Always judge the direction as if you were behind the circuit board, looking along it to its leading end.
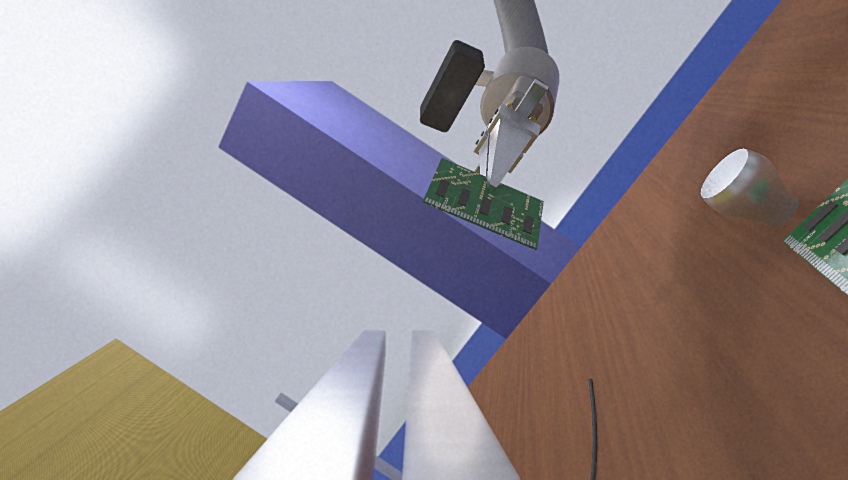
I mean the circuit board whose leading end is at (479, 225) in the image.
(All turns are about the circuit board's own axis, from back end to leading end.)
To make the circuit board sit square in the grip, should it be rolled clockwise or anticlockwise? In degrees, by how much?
Anticlockwise, 7°
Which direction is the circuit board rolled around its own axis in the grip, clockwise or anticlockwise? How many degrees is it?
Clockwise, 7°
